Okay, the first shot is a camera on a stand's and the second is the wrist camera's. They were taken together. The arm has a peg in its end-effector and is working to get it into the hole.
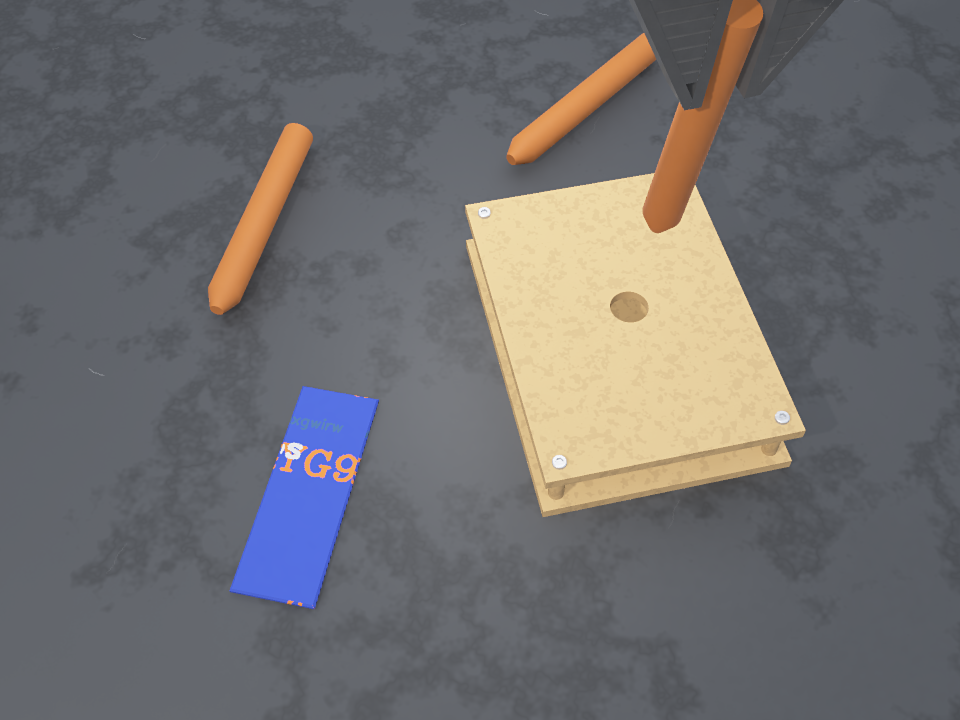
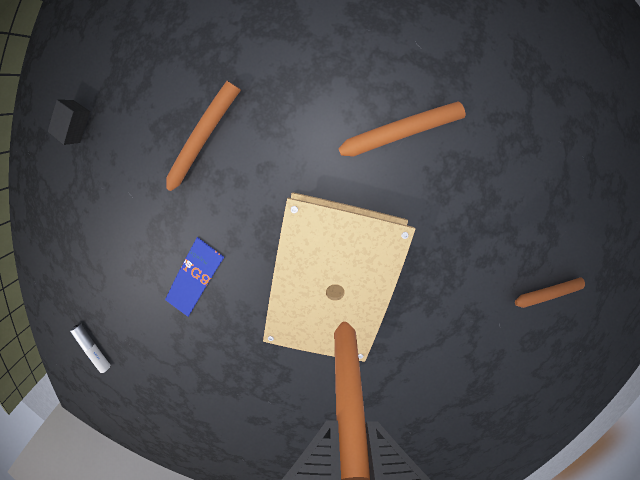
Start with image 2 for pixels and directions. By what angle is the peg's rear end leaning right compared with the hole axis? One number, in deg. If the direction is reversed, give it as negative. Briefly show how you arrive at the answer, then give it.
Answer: Tip at (344, 324)
50 mm back along its center line: (349, 401)
If it were straight, that would be at (346, 393)
The difference has a component of 3.1 px right
At about 2.36 px/mm, that's 3.1 / 2.36 = 1.3 mm
Its rear end leans asin(1.3 / 50) = 1° that way, so its tip points left
Answer: 1

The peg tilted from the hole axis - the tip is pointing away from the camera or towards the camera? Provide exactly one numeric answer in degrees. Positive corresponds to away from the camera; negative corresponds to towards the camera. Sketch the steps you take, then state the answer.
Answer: If it were straight, the peg would be seen about 36° from end-on
It's seen about 44° from end-on
Its rear end leans 44 - 36 = 8° away from the camera, so its tip points towards the camera
Answer: -8
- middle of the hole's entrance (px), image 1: (629, 306)
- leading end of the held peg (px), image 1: (656, 226)
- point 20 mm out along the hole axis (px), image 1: (636, 267)
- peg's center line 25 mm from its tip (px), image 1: (676, 174)
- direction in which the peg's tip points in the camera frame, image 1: [-0.08, 0.48, 0.88]
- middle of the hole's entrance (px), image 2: (335, 292)
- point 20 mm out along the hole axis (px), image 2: (335, 308)
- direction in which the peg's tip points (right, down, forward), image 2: [0.02, -0.46, 0.89]
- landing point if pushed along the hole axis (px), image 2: (342, 292)
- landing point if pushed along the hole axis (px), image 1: (642, 300)

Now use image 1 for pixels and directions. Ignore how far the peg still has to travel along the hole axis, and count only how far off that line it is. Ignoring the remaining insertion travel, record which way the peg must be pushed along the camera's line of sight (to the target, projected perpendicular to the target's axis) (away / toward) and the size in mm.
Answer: Toward, 3.4 mm

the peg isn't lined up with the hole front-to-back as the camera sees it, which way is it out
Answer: back, away from the camera
